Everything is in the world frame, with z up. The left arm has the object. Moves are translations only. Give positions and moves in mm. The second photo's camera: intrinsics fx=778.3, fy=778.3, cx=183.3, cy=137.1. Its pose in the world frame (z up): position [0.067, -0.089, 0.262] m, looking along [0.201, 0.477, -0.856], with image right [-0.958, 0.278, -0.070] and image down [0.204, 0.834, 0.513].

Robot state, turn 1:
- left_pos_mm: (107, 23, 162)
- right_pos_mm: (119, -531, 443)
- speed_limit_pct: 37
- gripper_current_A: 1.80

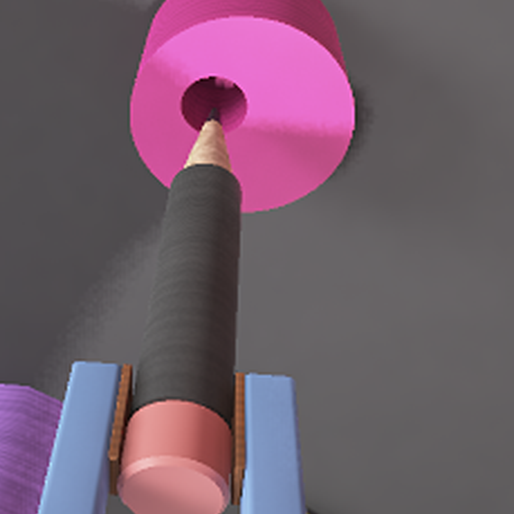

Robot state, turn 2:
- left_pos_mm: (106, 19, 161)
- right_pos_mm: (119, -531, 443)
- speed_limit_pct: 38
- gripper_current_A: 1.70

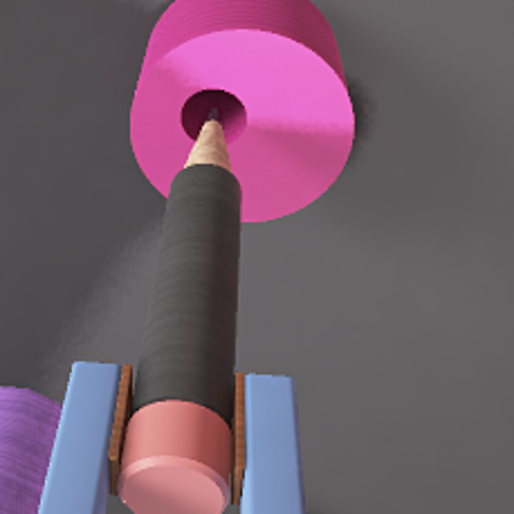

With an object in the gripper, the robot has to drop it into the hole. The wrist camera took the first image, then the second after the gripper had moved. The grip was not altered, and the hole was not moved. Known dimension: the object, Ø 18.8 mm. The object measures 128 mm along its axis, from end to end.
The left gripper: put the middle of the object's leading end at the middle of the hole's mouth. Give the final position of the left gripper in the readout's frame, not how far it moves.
(108, 25, 154)
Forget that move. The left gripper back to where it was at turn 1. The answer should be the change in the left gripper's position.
(1, 4, 1)
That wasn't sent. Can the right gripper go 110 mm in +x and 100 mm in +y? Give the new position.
(229, -431, 443)
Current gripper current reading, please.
1.70 A
